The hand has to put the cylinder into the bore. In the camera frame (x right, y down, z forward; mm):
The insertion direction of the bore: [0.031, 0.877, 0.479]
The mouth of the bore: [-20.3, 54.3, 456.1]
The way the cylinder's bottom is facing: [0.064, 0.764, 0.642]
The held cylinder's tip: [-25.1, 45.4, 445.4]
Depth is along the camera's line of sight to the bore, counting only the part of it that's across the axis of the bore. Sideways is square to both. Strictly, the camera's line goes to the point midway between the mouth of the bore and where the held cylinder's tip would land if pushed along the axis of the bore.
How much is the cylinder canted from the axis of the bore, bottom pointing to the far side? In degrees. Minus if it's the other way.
11
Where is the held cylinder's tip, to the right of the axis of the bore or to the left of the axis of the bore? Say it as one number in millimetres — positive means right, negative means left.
-4.8
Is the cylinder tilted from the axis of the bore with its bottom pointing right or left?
right
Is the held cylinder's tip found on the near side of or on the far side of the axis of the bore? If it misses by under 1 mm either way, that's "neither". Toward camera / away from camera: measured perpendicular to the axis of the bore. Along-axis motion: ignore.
near side
